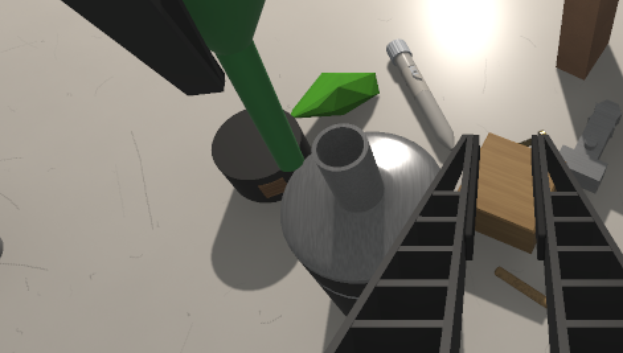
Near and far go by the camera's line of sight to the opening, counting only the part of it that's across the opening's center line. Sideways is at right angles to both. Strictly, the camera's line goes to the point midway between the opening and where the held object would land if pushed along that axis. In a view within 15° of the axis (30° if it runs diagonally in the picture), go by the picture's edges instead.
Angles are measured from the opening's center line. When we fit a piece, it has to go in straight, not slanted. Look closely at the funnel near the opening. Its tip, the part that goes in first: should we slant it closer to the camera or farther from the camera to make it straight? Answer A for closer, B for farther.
B

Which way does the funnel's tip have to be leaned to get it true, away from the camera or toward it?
Away

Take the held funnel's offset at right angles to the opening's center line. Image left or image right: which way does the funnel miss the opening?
Image left

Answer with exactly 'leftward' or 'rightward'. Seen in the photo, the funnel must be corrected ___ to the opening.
rightward

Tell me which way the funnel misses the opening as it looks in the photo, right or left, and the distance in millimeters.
Left, 14 millimeters

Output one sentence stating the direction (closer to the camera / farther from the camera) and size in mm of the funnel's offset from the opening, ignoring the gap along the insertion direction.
The funnel is 6 mm closer to the camera.
